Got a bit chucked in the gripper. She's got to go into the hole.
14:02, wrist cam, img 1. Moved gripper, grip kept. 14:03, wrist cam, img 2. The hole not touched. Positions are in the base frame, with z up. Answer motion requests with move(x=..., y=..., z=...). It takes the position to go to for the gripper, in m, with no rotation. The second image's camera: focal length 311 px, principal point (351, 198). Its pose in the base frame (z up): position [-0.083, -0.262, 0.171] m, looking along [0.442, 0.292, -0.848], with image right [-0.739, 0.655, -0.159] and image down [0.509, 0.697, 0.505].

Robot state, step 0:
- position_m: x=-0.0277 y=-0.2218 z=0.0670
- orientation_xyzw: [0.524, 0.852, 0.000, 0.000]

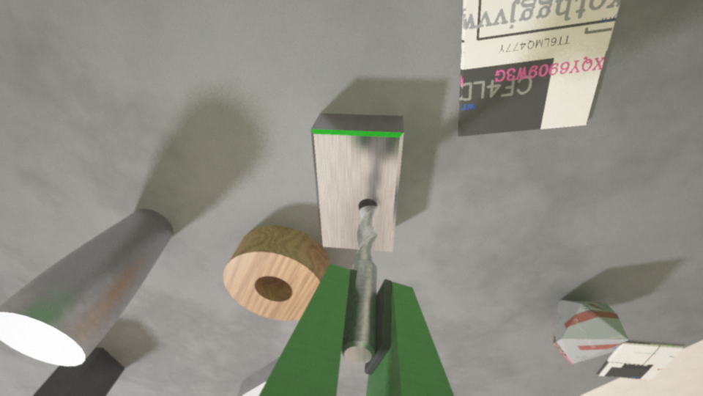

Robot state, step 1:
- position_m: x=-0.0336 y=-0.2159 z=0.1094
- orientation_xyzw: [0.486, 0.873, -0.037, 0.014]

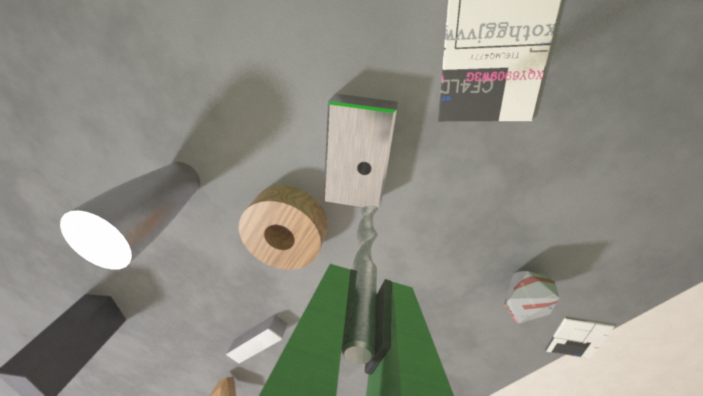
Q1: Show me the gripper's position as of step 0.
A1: x=-0.0277 y=-0.2218 z=0.0670
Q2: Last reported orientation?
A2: [0.486, 0.873, -0.037, 0.014]
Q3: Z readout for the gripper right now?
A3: 0.1094
